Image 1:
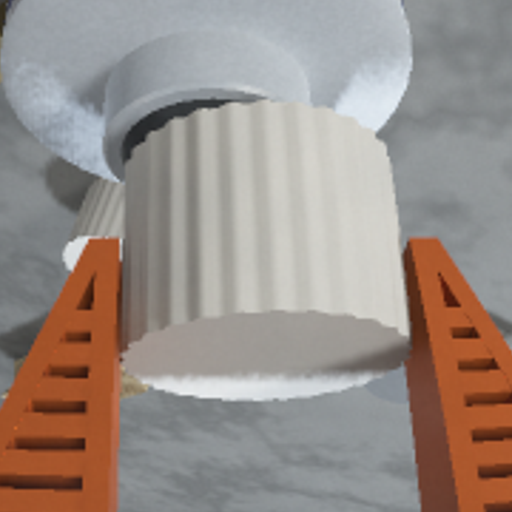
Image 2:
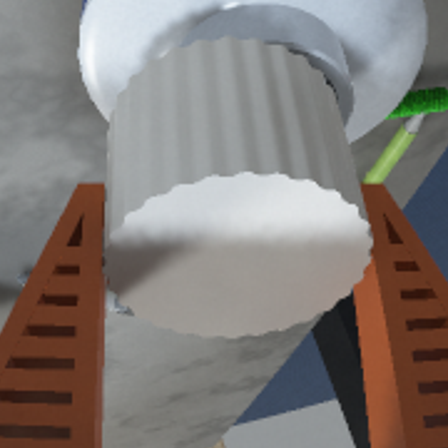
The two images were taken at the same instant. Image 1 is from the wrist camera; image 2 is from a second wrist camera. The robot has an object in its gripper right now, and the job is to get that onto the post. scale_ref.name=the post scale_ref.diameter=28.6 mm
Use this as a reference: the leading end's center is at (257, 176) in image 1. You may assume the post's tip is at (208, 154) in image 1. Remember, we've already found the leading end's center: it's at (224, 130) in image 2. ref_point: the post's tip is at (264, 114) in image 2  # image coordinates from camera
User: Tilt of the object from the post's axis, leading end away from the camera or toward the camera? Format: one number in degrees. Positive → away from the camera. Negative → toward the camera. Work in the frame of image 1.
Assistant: -4

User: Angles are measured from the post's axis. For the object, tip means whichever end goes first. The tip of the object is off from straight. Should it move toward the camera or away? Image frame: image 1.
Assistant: away
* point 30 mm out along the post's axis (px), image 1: (214, 365)
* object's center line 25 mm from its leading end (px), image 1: (266, 358)
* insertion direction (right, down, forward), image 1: [0.00, -0.84, 0.54]
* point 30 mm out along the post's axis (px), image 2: (286, 281)
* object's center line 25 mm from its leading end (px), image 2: (238, 263)
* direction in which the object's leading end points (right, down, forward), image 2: [0.00, -0.70, 0.72]
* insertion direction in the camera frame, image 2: [0.00, -0.75, 0.66]
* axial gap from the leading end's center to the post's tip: 3.5 mm
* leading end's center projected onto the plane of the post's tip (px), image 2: (223, 114)
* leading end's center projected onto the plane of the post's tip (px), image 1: (256, 154)
